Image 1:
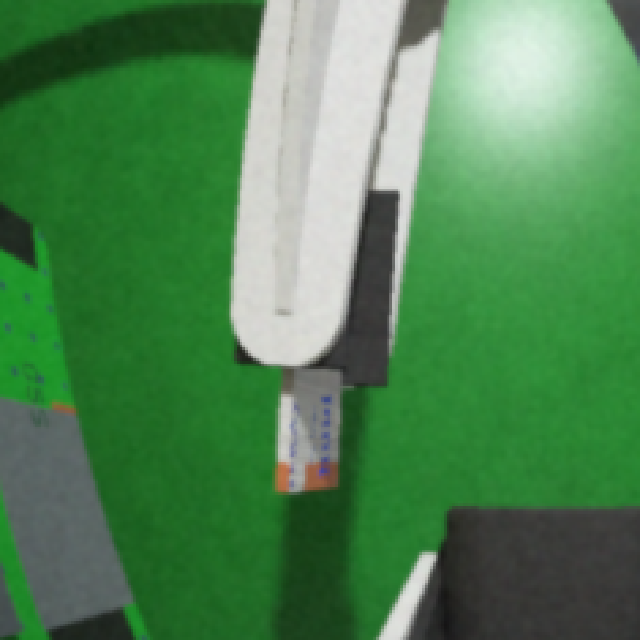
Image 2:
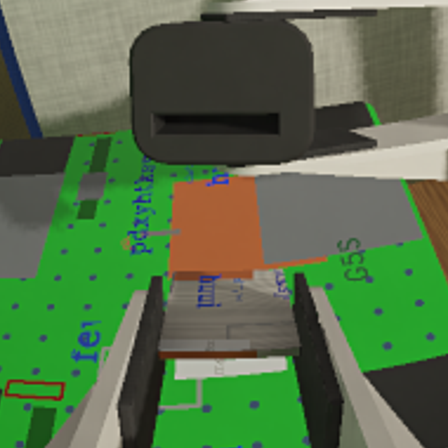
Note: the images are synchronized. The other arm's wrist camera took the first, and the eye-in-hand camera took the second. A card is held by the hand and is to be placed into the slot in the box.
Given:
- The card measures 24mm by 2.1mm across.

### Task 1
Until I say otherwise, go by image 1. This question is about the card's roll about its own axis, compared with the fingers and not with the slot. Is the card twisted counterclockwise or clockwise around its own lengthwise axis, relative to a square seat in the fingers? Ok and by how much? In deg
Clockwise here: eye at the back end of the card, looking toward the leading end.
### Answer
0°
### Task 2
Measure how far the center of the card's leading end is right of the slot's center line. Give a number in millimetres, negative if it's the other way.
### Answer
-33.8
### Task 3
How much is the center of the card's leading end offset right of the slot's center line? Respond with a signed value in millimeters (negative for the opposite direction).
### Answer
-33.8
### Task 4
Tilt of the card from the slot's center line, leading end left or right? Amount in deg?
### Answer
right, 1°
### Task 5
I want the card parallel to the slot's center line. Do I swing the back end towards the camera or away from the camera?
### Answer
away
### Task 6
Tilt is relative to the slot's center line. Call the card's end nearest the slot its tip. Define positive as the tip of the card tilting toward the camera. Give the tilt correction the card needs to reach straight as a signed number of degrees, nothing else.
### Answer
6
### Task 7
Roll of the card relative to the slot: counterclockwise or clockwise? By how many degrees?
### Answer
0°
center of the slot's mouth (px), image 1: (512, 508)
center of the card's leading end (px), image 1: (310, 489)
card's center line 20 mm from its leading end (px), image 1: (315, 372)
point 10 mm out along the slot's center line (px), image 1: (513, 448)
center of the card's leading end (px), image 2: (228, 274)
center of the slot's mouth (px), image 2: (214, 125)
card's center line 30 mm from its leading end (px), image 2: (229, 348)
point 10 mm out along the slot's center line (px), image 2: (209, 135)
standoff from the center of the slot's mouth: 1.3 mm
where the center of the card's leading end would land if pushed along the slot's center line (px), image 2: (228, 272)
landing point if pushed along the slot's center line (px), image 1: (309, 496)
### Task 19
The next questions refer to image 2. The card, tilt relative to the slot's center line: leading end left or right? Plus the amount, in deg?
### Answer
left, 5°
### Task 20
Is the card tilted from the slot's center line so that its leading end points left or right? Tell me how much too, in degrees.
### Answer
left, 5°
